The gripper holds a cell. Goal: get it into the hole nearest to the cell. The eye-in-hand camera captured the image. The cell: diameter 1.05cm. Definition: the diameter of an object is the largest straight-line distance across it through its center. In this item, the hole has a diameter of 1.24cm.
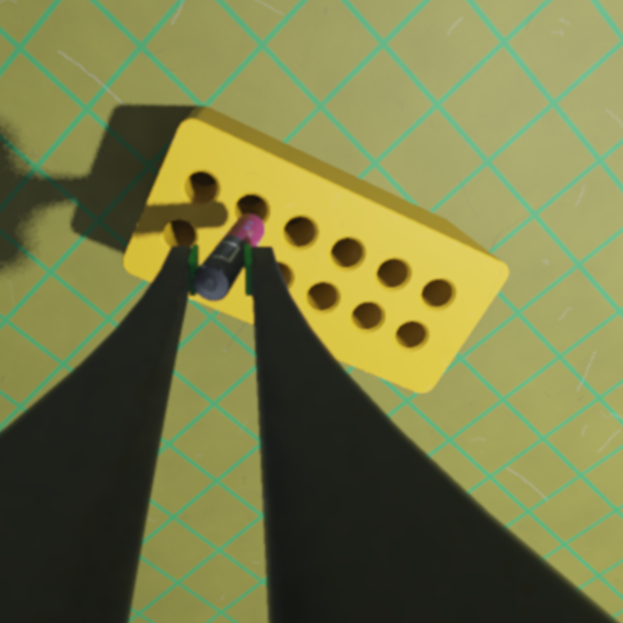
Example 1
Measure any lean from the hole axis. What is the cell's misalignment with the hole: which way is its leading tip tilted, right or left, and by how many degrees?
Right, 15 degrees
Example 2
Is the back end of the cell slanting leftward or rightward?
It slants leftward.
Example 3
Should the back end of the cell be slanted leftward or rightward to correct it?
It should be slanted rightward.
